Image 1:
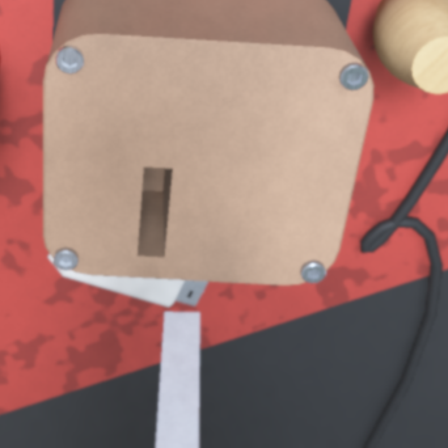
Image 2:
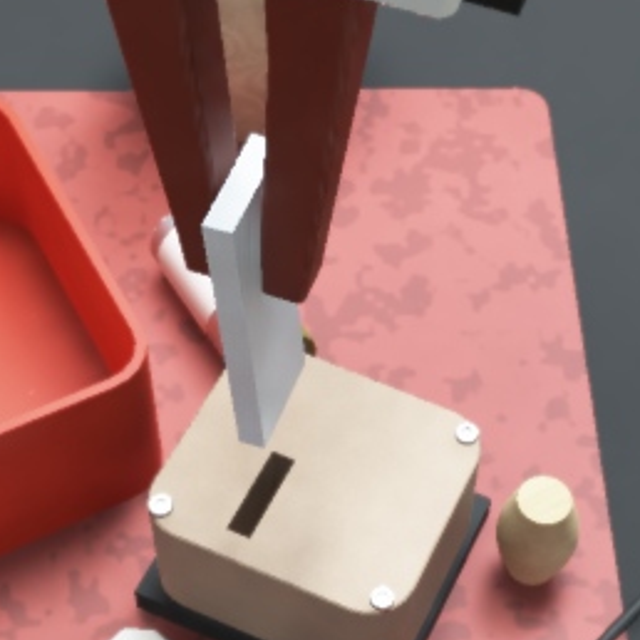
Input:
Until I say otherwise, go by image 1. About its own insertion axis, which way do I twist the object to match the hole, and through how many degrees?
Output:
Clockwise, through 5 degrees.
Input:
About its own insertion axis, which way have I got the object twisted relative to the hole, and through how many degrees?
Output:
Counterclockwise, through 5 degrees.
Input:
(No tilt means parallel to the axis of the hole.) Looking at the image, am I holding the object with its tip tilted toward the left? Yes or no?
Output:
No
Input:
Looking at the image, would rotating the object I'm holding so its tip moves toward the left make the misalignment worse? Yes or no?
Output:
No
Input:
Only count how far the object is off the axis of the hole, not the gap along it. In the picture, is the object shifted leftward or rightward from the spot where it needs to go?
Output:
It's shifted rightward.
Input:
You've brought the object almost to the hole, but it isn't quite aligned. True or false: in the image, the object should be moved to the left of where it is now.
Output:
True
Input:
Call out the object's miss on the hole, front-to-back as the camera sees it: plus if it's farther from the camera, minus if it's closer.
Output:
+1.8 mm
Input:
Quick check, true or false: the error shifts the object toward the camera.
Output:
False
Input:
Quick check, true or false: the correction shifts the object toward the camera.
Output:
True
